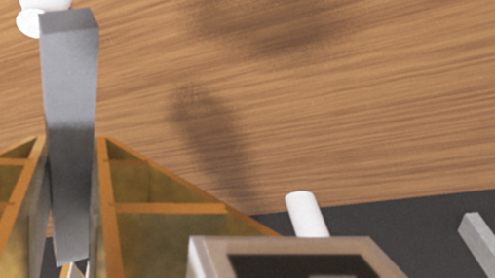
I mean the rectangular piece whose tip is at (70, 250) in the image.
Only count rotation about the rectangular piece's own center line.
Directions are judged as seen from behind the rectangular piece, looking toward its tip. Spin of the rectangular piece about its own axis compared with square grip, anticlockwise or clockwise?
anticlockwise
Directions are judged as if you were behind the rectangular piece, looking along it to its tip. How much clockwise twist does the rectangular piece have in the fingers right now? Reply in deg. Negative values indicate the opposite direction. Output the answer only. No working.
-16
